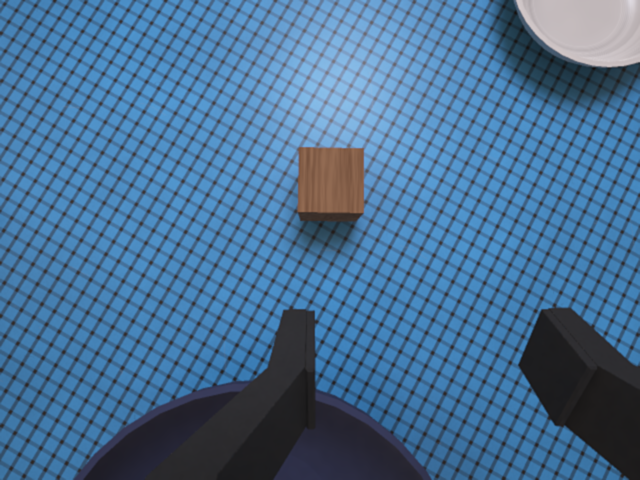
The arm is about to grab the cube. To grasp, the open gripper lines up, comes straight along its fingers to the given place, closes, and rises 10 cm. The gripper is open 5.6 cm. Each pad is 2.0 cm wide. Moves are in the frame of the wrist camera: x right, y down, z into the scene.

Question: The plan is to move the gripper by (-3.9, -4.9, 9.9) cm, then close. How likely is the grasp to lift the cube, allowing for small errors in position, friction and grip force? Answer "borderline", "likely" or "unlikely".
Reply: unlikely

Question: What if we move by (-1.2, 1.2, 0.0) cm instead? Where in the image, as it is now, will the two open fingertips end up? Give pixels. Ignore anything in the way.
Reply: (268, 386) and (481, 384)

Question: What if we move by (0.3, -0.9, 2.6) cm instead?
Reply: (325, 291) and (492, 290)

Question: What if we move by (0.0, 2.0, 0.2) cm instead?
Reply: (315, 413) and (524, 411)

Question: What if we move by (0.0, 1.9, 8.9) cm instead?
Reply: (317, 327) and (426, 327)
